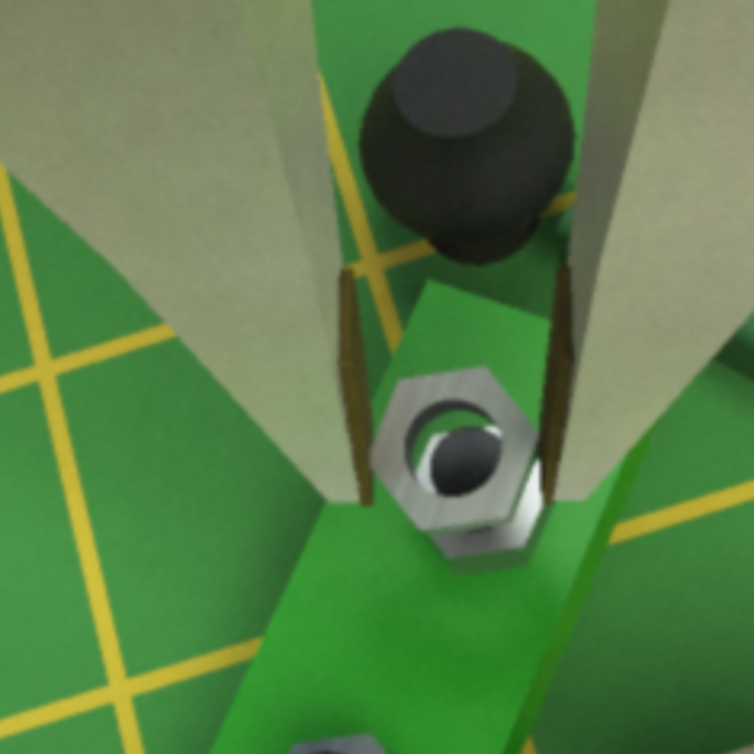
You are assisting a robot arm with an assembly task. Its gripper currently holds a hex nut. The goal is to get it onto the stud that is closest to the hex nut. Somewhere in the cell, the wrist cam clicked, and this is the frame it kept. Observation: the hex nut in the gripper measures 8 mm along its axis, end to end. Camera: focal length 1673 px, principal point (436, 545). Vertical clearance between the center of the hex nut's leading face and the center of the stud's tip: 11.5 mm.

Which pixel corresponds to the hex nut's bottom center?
(459, 457)
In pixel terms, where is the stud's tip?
(469, 463)
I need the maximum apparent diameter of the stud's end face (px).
82 px
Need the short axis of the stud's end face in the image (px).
76 px
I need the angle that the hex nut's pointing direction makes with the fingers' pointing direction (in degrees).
16°
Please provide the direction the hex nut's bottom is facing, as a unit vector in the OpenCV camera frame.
[0.10, 0.06, 0.99]
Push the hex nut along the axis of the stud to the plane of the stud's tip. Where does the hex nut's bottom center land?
(470, 492)
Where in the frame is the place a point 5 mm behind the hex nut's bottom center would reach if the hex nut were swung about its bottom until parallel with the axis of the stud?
(454, 441)
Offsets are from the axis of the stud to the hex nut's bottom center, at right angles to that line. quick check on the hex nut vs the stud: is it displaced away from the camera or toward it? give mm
toward the camera, 3.4 mm
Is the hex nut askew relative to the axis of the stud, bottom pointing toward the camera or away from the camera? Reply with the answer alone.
Away
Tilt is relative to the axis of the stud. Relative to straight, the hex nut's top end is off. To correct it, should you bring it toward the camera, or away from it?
away
